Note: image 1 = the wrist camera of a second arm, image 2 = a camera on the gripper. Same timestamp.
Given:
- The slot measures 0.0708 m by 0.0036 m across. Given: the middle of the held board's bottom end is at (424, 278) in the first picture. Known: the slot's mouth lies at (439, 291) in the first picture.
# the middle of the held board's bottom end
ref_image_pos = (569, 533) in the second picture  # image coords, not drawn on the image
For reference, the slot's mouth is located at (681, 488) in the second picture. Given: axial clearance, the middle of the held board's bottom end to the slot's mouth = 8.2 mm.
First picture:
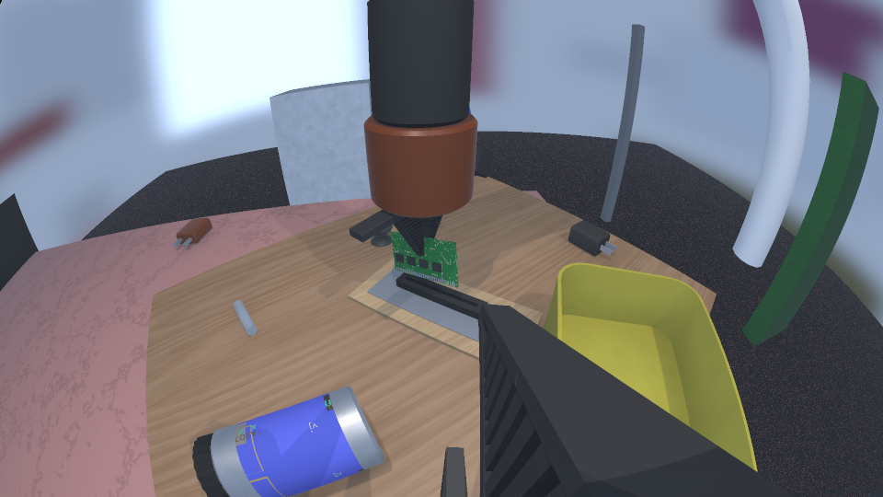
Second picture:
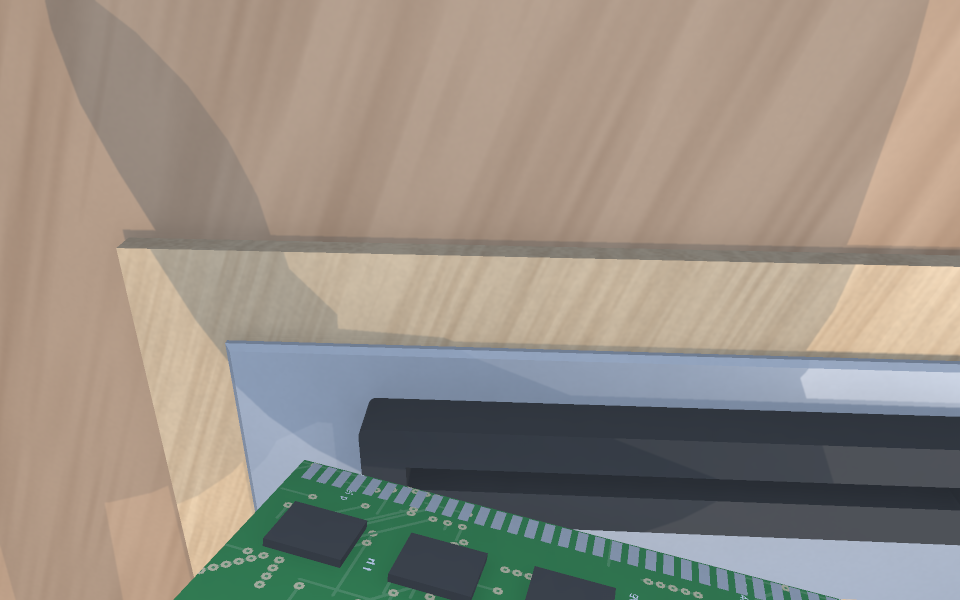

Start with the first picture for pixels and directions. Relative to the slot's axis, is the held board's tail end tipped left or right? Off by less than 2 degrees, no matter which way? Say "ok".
Left
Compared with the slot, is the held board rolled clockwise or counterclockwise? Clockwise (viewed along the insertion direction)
Clockwise
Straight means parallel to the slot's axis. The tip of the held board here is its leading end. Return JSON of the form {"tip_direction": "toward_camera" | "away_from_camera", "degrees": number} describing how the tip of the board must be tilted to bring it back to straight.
{"tip_direction": "away_from_camera", "degrees": 14.1}
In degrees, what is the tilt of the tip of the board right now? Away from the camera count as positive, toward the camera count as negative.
-14.1°
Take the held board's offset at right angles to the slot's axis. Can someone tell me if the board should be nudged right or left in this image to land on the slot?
It should be nudged right.
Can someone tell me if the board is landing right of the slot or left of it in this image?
It's landing left of it.
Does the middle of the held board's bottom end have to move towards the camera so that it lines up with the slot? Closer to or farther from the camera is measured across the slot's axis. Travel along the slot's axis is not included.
Yes
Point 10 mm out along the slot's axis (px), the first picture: (439, 281)
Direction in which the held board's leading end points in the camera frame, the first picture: [0.07, 0.93, 0.36]
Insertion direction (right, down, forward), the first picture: [0.00, 0.82, 0.58]
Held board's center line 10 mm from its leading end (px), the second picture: (557, 586)
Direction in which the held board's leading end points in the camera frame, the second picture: [0.24, -0.28, 0.93]
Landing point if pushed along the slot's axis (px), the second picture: (566, 487)
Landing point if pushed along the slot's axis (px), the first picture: (425, 285)
